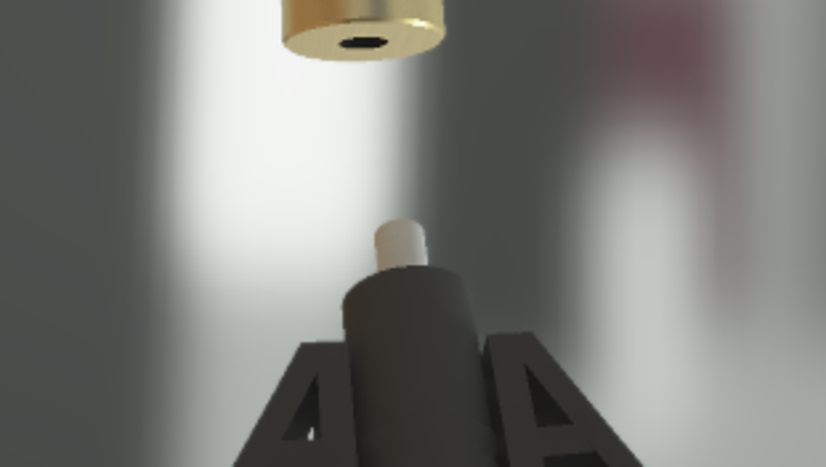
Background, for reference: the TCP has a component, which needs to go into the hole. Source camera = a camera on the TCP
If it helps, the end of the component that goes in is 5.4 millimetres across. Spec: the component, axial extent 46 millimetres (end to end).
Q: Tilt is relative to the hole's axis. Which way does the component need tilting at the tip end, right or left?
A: Right
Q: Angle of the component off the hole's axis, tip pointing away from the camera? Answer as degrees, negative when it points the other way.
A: 31.0
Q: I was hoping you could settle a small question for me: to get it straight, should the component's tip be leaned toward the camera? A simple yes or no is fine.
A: Yes
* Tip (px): (398, 233)
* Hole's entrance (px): (363, 43)
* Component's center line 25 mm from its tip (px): (420, 435)
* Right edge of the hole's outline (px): (388, 41)
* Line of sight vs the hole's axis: 75.3°
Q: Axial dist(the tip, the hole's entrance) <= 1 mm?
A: No
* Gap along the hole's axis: 21.6 mm
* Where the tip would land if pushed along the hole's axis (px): (390, 42)
